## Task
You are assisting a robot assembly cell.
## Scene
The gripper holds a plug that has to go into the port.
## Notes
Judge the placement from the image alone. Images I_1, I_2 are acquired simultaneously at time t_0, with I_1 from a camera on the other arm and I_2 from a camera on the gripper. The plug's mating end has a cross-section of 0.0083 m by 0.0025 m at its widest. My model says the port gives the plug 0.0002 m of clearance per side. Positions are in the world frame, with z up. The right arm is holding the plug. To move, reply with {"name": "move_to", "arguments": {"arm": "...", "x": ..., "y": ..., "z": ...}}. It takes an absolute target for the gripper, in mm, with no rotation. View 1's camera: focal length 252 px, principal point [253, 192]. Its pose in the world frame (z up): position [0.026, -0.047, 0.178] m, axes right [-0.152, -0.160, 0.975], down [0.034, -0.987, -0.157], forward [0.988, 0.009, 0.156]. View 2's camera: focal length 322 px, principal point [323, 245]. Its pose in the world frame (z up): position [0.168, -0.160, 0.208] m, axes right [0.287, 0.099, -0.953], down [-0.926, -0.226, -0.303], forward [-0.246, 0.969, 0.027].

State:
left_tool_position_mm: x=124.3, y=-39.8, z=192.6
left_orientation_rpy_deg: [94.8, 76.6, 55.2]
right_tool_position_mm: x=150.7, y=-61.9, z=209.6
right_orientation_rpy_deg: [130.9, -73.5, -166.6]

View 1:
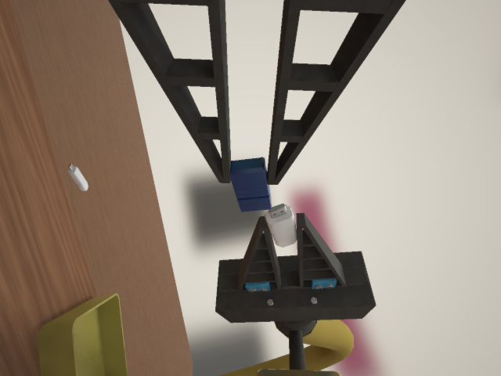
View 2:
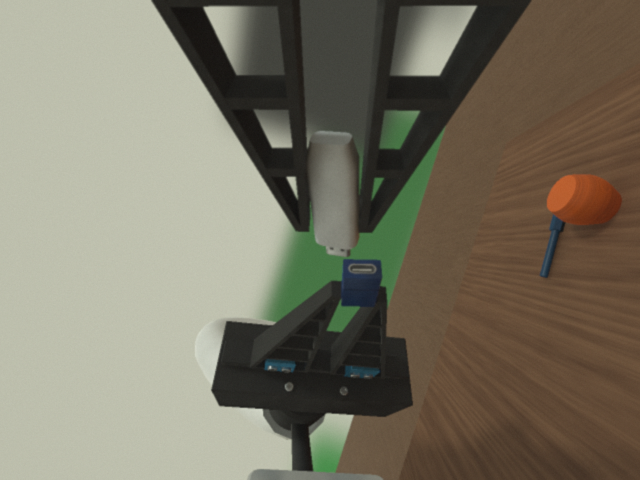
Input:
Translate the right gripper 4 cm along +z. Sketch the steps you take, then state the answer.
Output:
Now at x=150.7, y=-61.9, z=209.6
Move by x=0.0, y=0.0, z=40.0
x: 150.7 + 0.0 = 150.7
y: -61.9 + 0.0 = -61.9
z: 209.6 + 40.0 = 249.6
=> {"name": "move_to", "arguments": {"arm": "right", "x": 150.7, "y": -61.9, "z": 249.6}}

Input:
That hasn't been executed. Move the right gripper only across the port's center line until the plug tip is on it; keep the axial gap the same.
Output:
{"name": "move_to", "arguments": {"arm": "right", "x": 151.9, "y": -62.7, "z": 201.0}}
